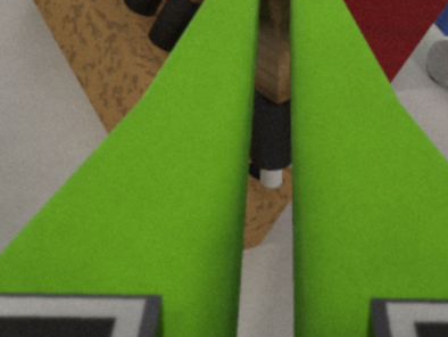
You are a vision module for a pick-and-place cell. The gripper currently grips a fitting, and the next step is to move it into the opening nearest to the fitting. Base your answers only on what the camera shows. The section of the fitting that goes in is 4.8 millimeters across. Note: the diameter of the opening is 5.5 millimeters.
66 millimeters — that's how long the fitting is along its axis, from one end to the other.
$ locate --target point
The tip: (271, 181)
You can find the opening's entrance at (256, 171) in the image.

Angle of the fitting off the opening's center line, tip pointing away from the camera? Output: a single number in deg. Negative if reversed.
10

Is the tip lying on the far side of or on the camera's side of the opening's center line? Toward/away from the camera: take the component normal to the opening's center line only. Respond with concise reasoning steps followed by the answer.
Tip at (271, 181), opening at (256, 171)
Gap along the axis ≈ 2.5 mm
Pushed straight in, it lands at (265, 189)
Its miss has a component of 9.0 px towards the camera
Scale that way ≈ 2.46 px/mm
Offset = 9.0 / 2.46 = 3.7 mm
Answer: camera's side

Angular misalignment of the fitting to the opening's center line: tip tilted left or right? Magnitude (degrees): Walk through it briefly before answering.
Tip at (271, 181)
30 mm back along its center line: (274, 61)
If it were straight, that would be at (341, 78)
The difference has a component of 64.2 px left
At about 4.78 px/mm, that's 64.2 / 4.78 = 13.4 mm
Its upper end leans asin(13.4 / 30) = 27° that way, so its tip points right
Answer: right, 27°

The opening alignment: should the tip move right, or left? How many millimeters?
left, 4.0 mm
